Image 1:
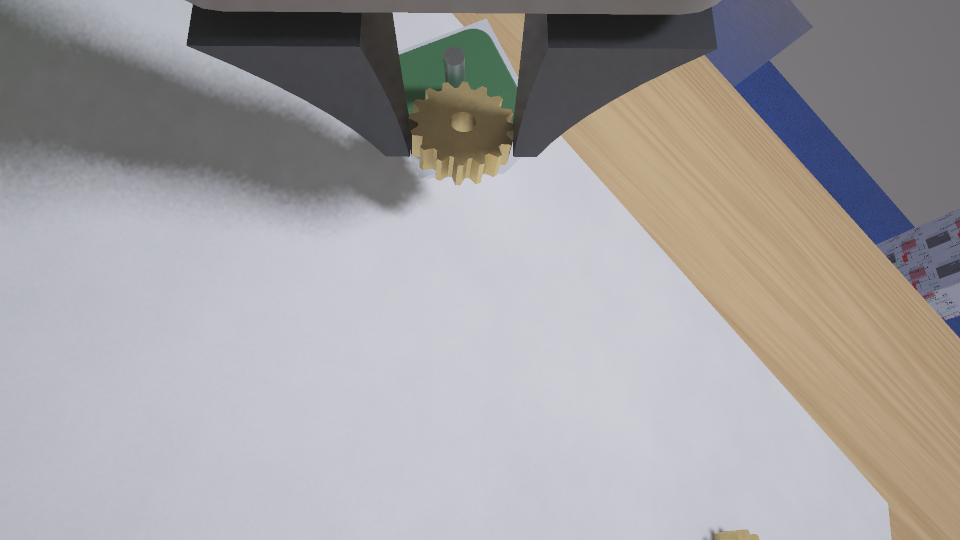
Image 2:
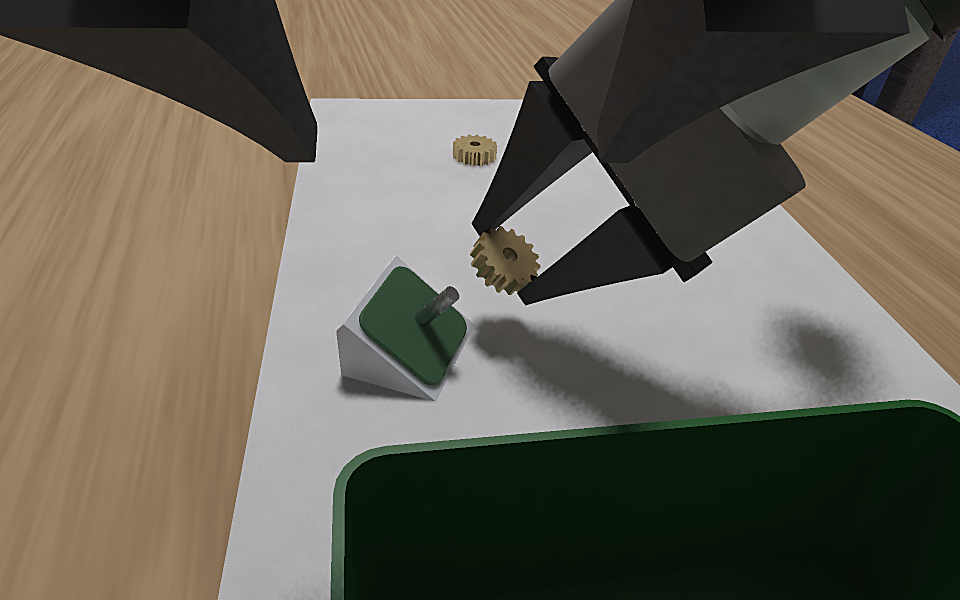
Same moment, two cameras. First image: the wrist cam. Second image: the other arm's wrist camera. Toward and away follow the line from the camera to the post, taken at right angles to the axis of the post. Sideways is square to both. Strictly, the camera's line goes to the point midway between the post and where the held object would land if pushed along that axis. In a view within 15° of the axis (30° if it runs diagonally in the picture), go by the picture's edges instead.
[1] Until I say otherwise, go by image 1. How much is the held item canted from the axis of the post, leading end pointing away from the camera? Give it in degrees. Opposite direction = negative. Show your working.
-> If it were straight, the held item would be seen about 28° from end-on
It's seen about 39° from end-on
Its tail end leans 39 - 28 = 11° away from the camera, so its leading end points toward the camera
=> -11

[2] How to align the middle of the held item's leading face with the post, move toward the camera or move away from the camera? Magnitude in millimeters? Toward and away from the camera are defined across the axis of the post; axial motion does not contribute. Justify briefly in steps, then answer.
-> Image 1: leading end at (460,143), post at (454,56)
Image 2: leading end at (500,265), post at (452,293)
Let g be the gap along the axis, d the offset away from image 1's camera, and s the offset to the right in image 1
s ≈ 0.7 mm
In image 1 it looks -24.1 mm out along the axis: 0.6 g + 0.8 d = -24.1
In image 2 it looks 24.4 mm out along the axis: 0.77 g - 0.63 d + 0.1 s = 24.4
Solving: g = 4.3 mm, d = -33.4 mm
=> Away, 33.4 mm

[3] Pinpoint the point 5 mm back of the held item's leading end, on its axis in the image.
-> (461,131)

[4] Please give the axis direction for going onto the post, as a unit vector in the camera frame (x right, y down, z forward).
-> [-0.02, 0.25, 0.97]

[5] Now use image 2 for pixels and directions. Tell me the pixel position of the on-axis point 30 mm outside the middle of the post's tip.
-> (498,254)

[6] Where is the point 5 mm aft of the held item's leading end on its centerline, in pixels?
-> (505,259)

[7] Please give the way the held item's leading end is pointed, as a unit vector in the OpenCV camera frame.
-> [-0.44, 0.51, 0.74]

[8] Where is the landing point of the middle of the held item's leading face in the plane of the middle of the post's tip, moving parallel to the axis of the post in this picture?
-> (494,270)

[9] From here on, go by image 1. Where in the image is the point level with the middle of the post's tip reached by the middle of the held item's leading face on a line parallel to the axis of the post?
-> (460,149)
